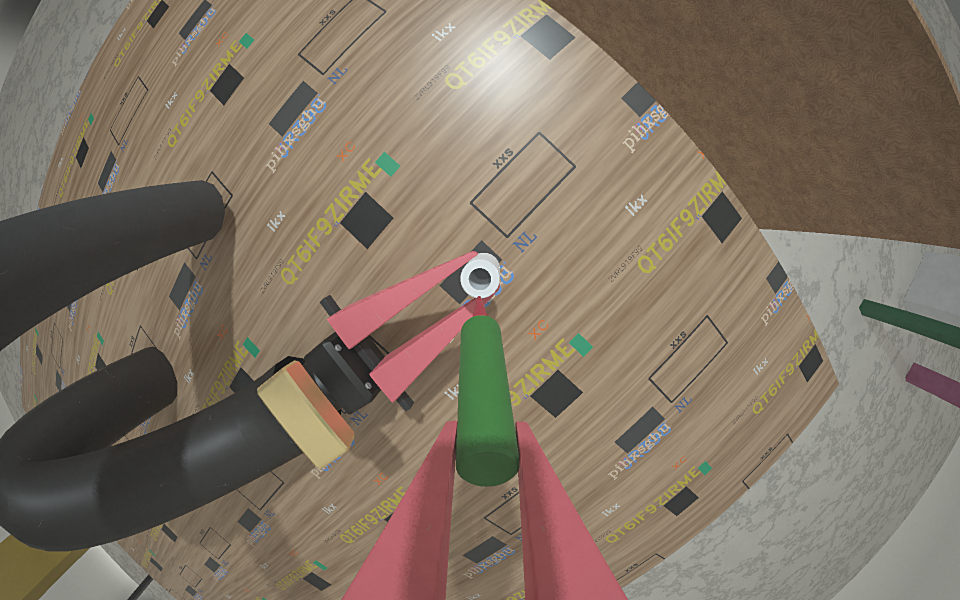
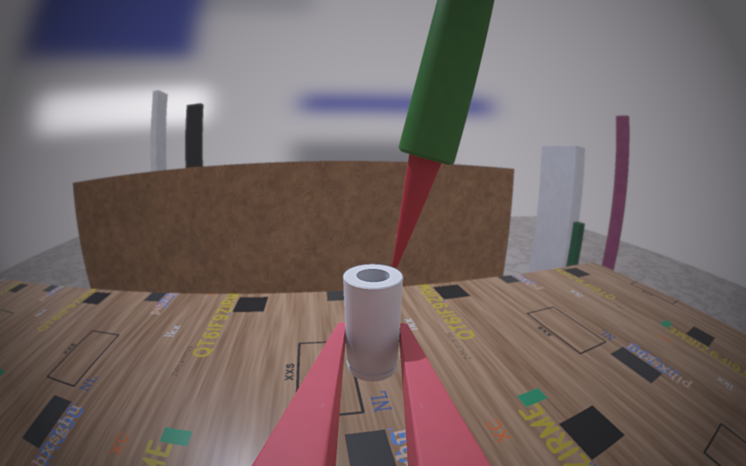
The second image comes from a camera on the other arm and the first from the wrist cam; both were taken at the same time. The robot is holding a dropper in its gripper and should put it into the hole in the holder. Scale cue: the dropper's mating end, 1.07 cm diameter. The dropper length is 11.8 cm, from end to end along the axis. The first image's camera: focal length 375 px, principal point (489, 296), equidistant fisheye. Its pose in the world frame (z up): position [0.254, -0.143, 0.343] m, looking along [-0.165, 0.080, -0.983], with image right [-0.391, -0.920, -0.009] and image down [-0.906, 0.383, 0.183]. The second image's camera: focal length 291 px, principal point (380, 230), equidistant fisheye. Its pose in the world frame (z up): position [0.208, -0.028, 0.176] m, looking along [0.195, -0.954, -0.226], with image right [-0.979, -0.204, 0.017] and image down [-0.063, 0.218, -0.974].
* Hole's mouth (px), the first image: (479, 279)
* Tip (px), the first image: (479, 297)
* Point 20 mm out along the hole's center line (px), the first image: (477, 285)
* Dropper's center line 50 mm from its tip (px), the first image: (481, 345)
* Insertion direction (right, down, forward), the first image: [0.03, -0.20, 0.98]
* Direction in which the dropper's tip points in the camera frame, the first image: [-0.04, -0.41, 0.91]
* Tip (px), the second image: (394, 265)
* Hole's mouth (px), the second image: (373, 275)
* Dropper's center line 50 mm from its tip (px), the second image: (435, 121)
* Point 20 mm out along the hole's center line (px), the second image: (373, 222)
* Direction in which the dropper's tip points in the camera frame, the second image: [-0.24, 0.92, 0.31]
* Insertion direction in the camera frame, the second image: [-0.02, 0.97, 0.26]
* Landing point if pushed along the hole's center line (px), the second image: (394, 281)
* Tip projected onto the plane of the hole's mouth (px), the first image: (479, 295)
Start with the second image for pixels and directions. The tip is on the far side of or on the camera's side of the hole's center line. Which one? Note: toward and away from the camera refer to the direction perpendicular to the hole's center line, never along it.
Camera's side
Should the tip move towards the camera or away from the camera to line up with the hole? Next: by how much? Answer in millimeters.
Away, 5.3 mm
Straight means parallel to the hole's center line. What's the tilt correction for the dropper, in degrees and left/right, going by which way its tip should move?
13° right
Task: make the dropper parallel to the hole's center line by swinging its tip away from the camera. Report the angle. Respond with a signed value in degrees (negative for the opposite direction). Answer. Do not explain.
-3
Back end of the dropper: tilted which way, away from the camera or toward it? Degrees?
Toward the camera, 3°
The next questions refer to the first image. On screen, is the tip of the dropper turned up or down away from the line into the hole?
up
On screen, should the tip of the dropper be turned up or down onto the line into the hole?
down
